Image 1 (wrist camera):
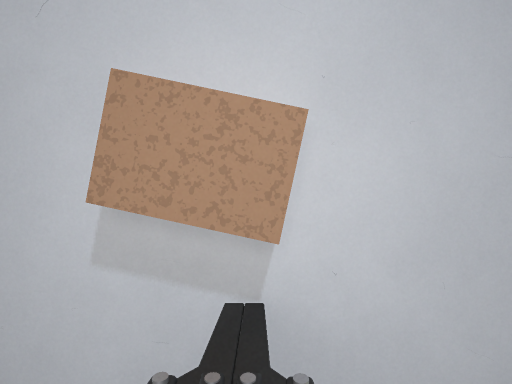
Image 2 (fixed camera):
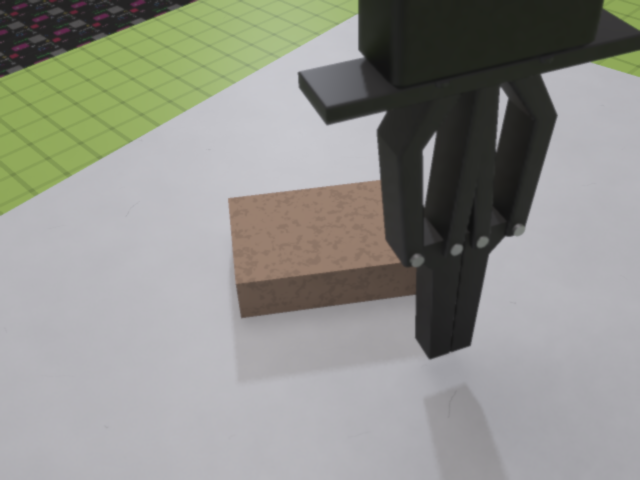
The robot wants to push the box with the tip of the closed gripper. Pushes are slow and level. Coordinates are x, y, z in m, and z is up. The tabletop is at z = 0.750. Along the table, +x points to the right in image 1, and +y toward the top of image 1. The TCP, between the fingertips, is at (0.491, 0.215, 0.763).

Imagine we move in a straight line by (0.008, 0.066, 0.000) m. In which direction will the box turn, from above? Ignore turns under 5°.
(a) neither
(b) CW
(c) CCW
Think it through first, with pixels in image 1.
The push goes from (244, 316) to (260, 182).
In image 1, it goes mostly up.
The center of mass is at (200, 158).
The push's line passes right of the center of mass.
Pushing up, right of the center of mass, turns it counterclockwise.
Answer: c
